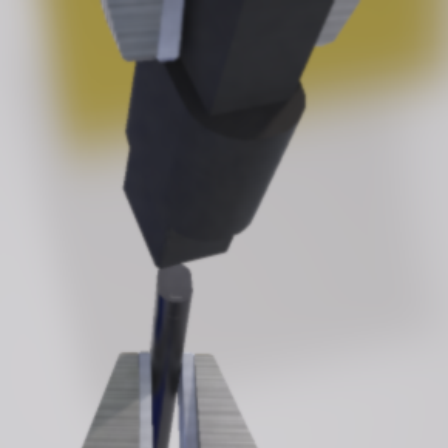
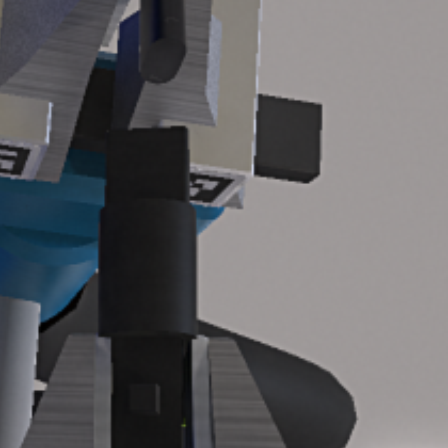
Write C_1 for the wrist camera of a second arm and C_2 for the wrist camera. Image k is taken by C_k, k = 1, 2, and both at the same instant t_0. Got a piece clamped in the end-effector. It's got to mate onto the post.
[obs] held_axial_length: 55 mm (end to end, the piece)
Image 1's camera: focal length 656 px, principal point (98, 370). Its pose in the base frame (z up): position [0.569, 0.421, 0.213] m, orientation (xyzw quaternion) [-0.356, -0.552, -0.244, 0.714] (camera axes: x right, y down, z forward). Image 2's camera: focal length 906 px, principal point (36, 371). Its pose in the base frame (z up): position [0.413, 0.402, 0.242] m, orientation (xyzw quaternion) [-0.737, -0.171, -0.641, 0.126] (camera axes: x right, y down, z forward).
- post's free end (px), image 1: (174, 281)
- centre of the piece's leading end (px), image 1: (174, 219)
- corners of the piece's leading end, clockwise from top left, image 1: (120, 186), (190, 171), (229, 252), (156, 271)
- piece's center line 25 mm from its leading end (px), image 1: (221, 55)
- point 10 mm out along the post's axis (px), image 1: (181, 225)
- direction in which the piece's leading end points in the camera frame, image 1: [-0.07, 0.39, 0.92]
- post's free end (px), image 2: (163, 61)
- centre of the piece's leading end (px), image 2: (149, 147)
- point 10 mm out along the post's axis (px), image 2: (164, 123)
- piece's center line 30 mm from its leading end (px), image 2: (149, 384)
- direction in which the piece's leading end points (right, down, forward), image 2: [0.02, -0.99, 0.13]
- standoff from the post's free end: 12.5 mm
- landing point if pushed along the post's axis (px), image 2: (148, 70)
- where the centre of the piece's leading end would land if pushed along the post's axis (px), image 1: (166, 291)

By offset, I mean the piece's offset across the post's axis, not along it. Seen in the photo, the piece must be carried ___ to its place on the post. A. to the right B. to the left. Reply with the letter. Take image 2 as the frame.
A

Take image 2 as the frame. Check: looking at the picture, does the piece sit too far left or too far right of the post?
Too far left

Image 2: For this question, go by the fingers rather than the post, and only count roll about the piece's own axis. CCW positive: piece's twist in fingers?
+8.8°

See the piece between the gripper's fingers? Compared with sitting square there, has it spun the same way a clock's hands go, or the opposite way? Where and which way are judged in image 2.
It has spun the opposite way to a clock's hands, by 8.8°.

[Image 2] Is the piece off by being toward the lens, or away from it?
Away from the lens, 1.5 mm.

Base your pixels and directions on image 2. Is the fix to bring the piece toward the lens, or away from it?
Toward the lens, 1.5 mm.

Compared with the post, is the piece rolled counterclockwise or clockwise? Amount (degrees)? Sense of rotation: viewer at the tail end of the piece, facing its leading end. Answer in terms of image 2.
counterclockwise, 20.3°

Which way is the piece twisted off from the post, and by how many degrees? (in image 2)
Counterclockwise, 20.3°

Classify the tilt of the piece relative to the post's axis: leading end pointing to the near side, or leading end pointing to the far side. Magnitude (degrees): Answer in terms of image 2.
near side, 16.9°

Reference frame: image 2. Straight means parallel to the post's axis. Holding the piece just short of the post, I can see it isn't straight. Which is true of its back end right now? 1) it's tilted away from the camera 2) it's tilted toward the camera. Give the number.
1

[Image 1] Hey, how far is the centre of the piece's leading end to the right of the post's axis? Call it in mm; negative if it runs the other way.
-1.1

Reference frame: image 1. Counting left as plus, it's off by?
1.1 mm

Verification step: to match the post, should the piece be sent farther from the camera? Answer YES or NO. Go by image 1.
YES
